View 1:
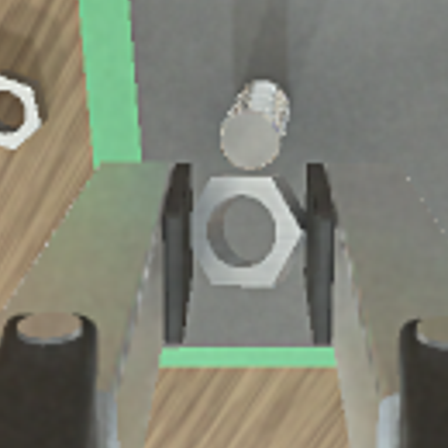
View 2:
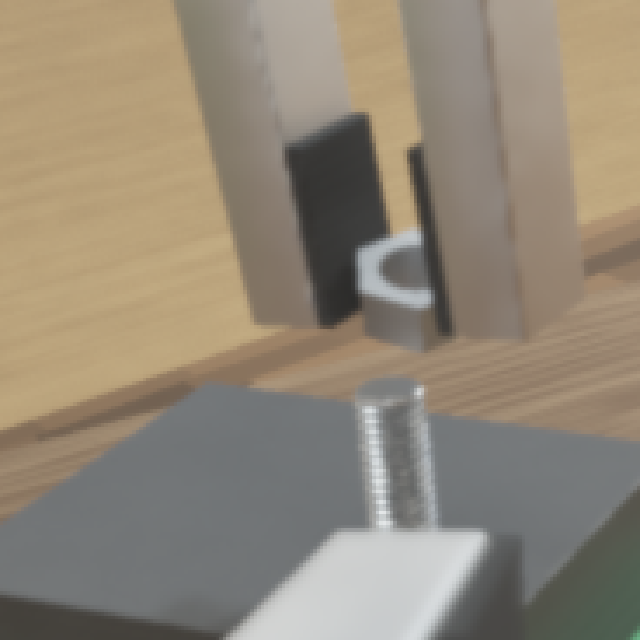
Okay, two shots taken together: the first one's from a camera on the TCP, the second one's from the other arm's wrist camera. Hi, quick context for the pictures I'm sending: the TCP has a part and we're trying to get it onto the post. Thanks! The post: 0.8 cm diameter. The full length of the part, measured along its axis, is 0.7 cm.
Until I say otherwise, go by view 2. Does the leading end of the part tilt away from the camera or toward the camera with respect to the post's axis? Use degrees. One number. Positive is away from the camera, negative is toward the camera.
17
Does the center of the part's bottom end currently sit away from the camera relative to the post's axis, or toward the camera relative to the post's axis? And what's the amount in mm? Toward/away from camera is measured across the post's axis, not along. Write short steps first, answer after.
View 2: leading end at (419, 315), post at (388, 388)
View 1: leading end at (256, 227), post at (249, 140)
Let g be the gap along the axis, d the offset away from view 2's camera, and s the offset to the right in view 2
s ≈ 4.4 mm
In view 2 it looks 8.0 mm out along the axis: 0.92 g + 0.39 d = 8.0
In view 1 it looks 4.6 mm across the axis (right is positive): 0.81 d - 0.58 s = 4.6
Solving: g = 5.0 mm, d = 8.8 mm
Final answer: 8.8 mm away
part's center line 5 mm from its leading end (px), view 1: (245, 230)
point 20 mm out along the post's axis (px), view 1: (233, 183)
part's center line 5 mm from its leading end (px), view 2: (417, 280)
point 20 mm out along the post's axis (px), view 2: (368, 217)
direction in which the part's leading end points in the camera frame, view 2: [-0.06, 0.70, 0.71]
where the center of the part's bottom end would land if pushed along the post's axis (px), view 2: (423, 355)
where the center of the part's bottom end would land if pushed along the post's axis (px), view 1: (259, 215)
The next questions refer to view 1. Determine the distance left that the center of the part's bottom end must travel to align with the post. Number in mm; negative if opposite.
4.1
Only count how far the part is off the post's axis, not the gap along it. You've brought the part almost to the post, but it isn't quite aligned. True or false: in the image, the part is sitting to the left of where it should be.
False
